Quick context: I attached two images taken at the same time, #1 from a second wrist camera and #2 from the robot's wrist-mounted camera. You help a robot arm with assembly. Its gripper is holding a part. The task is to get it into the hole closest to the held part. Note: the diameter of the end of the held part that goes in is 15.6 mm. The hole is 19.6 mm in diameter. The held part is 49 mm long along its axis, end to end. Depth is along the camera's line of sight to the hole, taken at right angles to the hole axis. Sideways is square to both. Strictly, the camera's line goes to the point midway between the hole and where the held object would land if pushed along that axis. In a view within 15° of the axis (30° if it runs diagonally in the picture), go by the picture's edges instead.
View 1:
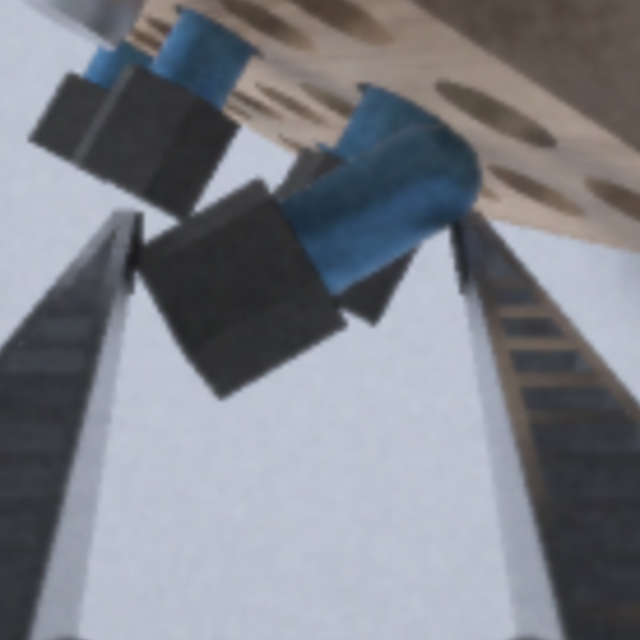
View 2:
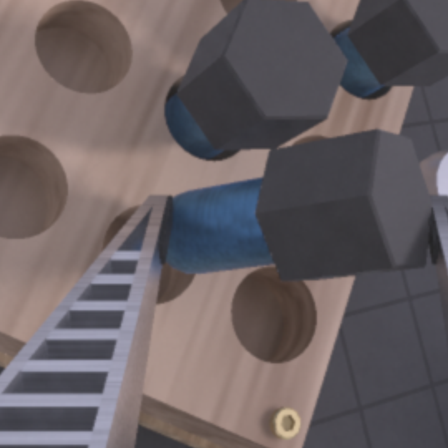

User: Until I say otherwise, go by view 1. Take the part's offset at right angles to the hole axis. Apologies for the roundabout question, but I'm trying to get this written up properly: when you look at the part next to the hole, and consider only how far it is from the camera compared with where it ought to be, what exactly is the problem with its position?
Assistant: It's too far from the camera
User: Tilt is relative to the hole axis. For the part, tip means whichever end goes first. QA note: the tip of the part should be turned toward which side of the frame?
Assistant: Left
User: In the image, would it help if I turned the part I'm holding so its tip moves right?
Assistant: No
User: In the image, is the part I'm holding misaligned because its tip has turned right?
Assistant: Yes
